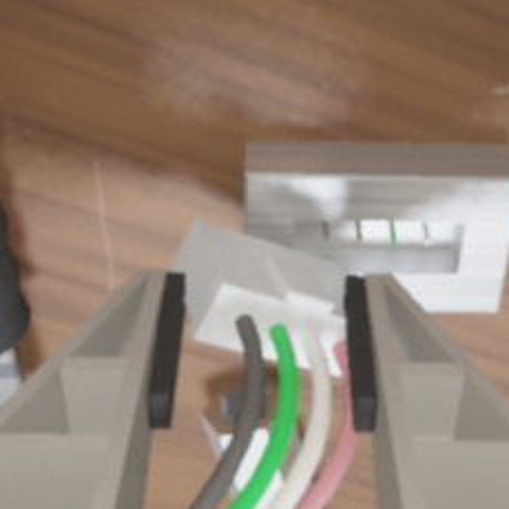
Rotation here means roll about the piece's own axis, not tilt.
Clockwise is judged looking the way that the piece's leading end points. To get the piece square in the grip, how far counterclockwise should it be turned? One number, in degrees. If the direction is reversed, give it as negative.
28
